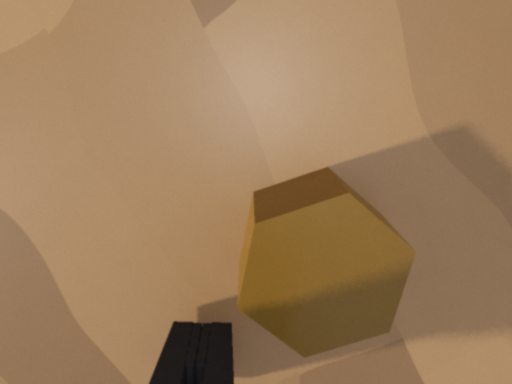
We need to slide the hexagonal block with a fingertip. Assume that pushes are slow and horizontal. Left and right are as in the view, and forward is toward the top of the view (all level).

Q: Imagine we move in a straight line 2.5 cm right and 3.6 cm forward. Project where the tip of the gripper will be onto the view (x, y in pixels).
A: (296, 237)

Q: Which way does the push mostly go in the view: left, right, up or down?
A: up

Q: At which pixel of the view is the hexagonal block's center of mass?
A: (316, 257)

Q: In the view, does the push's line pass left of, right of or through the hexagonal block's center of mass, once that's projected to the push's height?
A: Left of it

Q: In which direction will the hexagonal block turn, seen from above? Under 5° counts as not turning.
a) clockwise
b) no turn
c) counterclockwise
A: a
